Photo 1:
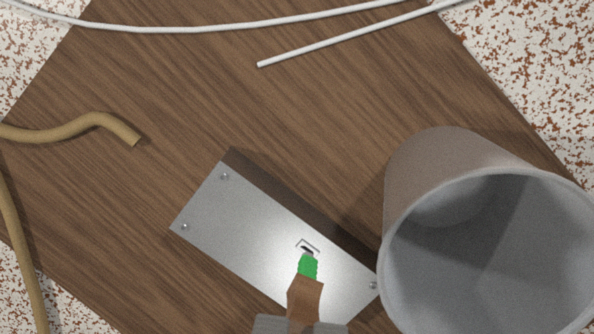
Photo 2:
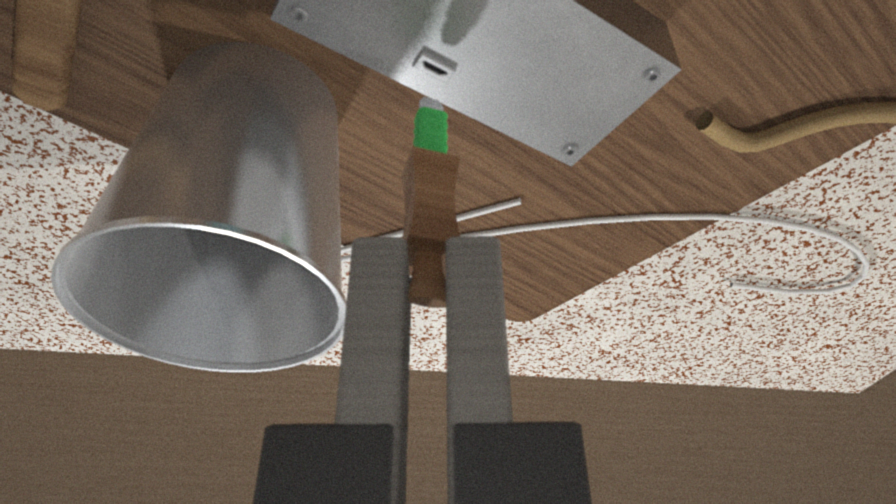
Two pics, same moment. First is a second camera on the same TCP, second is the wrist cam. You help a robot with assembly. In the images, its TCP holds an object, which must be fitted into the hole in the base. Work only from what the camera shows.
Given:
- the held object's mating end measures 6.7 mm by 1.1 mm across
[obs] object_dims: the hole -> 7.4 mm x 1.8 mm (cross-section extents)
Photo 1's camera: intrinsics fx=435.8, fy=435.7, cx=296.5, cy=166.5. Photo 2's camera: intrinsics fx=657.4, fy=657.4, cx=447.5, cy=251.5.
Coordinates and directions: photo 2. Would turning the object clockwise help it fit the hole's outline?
Yes.
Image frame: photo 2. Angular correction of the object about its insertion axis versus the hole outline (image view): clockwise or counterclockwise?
clockwise
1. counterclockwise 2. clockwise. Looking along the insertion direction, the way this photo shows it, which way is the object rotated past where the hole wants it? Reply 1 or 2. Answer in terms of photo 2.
1
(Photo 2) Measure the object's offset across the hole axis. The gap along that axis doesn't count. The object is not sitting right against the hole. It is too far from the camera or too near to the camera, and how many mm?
Too far from the camera, by 3.7 mm.
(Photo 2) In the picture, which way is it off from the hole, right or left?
left
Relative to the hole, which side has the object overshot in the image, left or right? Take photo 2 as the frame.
Left
